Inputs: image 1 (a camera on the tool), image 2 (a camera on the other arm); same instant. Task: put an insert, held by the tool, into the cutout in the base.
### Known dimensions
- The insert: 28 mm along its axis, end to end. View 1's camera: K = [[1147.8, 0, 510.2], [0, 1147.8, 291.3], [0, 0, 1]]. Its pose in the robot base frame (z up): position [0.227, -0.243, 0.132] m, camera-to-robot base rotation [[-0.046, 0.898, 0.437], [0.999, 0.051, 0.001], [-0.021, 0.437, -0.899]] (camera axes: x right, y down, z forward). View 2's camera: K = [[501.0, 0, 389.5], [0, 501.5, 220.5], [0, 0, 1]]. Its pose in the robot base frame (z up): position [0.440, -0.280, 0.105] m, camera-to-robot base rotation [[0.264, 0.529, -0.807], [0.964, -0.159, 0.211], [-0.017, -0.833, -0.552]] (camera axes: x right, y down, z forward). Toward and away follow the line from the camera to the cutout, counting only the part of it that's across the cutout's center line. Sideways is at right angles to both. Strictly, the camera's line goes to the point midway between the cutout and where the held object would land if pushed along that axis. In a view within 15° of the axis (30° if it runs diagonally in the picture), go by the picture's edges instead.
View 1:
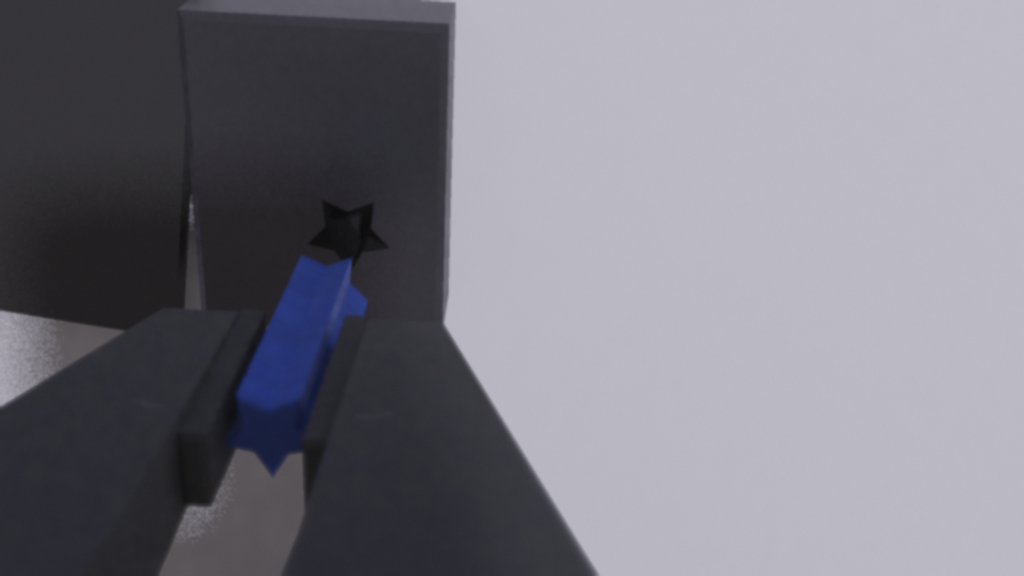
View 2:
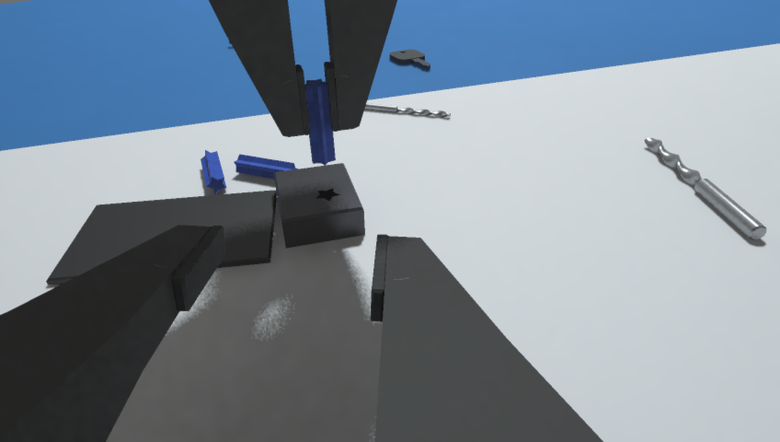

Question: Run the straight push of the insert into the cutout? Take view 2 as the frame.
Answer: Yes. It's lined up and straight, so guide it straight in.
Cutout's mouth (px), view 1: (348, 233)
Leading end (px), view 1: (327, 286)
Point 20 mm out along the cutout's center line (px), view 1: (318, 313)
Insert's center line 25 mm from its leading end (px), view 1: (277, 414)
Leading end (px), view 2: (323, 160)
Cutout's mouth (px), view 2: (327, 194)
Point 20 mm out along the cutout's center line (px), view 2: (322, 144)
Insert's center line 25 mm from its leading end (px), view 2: (316, 91)
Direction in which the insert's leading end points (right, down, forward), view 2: [0.02, 0.83, 0.55]
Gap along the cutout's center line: 13.8 mm
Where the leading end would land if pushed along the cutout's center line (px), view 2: (326, 194)
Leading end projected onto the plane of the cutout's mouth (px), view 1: (347, 233)
